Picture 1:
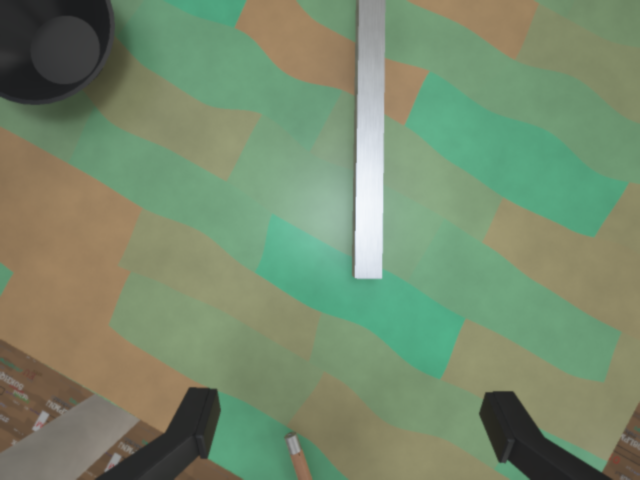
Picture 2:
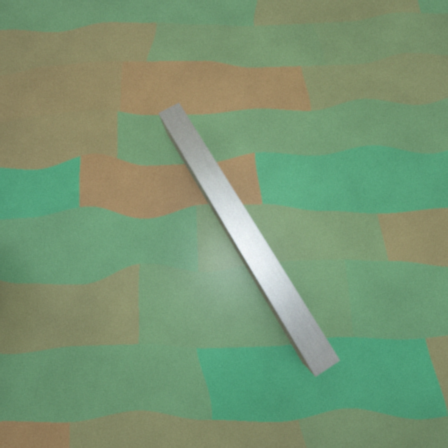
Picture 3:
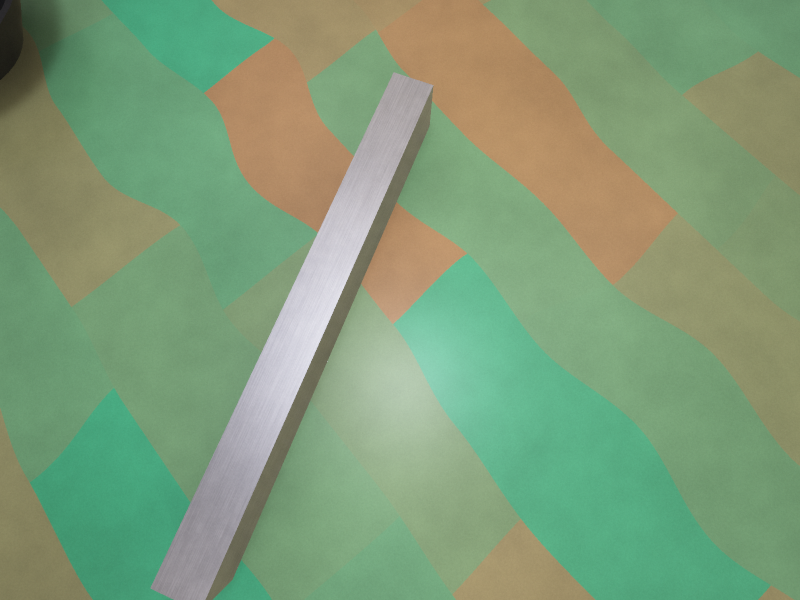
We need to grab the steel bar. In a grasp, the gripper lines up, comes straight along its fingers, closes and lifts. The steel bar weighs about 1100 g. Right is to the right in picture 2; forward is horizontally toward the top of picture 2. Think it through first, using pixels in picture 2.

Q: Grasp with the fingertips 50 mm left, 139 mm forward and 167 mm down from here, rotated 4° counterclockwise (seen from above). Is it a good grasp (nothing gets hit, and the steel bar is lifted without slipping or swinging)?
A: Open fingertips: [194, 256] and [283, 196]
Their height above the table: 18 mm
Way in: clear.
The fingers overlap it by 17 mm from their tips.
Width at the pads: 20 mm
Once gripped, the pads press on it about 5° from head-on.
Weight: about 1100 g
Center of mass: [237, 226]
The pads can hold that.
Answer: Yes
